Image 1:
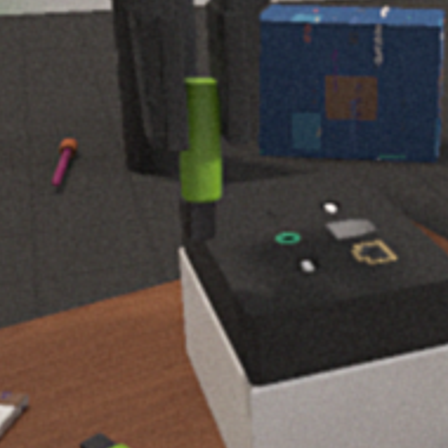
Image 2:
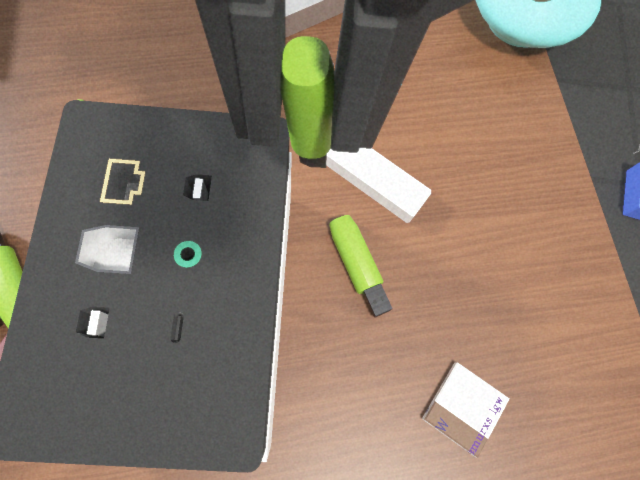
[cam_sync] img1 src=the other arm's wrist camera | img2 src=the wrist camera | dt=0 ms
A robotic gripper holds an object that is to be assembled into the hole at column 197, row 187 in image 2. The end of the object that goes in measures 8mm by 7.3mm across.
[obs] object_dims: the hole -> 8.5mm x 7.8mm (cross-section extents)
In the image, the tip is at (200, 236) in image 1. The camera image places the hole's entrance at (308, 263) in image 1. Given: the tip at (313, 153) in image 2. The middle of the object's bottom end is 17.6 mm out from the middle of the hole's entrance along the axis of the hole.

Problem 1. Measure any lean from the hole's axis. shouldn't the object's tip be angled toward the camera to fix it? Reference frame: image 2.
yes

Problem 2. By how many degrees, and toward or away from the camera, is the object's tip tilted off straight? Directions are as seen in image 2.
5.2 degrees, away from the camera.

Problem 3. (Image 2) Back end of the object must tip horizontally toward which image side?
Right
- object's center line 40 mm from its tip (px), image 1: (200, 100)
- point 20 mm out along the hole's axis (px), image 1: (306, 205)
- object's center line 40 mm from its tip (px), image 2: (307, 77)
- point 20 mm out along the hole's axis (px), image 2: (183, 156)
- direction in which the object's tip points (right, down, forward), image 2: [0.02, 0.19, 0.98]
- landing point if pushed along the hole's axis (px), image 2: (310, 180)
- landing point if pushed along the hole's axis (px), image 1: (204, 290)
